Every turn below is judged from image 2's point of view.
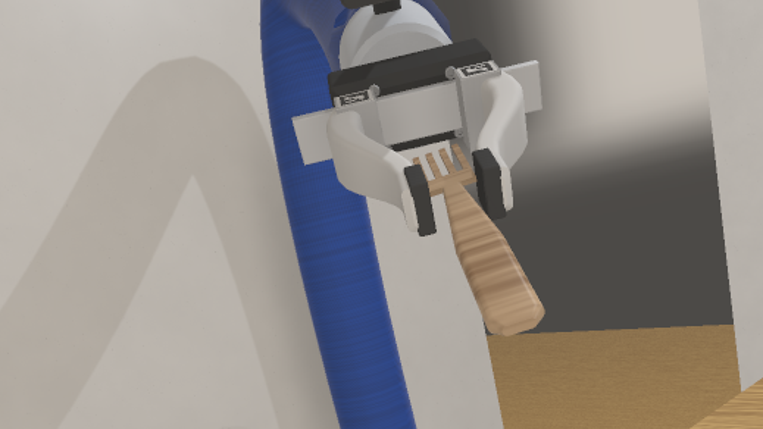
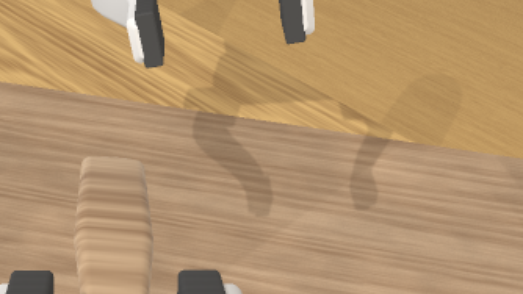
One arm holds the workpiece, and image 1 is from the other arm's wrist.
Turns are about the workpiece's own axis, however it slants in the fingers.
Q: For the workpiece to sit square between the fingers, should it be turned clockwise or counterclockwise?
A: counterclockwise

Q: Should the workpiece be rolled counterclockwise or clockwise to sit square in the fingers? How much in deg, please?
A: 5° counterclockwise
